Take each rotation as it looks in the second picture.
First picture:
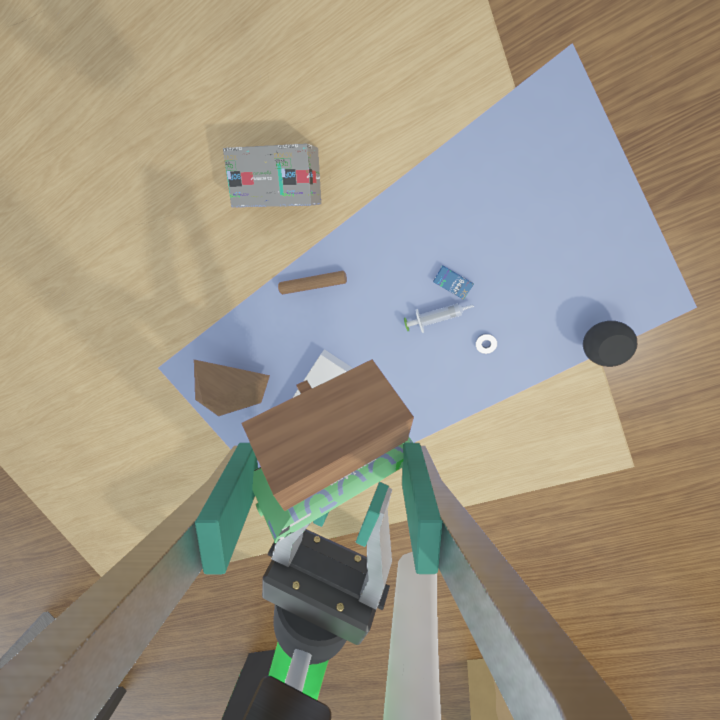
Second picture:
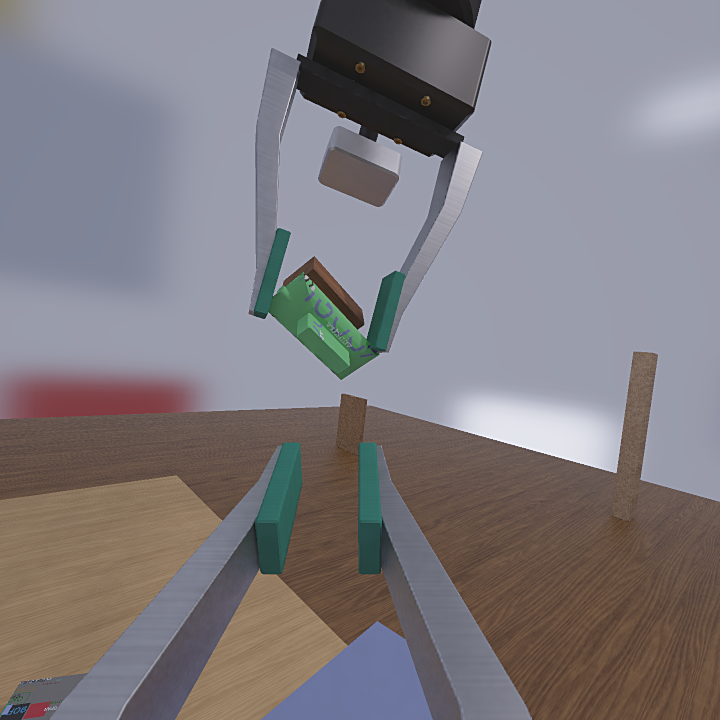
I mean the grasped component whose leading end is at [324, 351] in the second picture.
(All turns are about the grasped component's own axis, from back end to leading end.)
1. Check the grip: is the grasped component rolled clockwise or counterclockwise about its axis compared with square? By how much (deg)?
30 deg clockwise
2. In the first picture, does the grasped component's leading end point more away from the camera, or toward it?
away
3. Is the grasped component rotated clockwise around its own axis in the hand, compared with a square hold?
yes
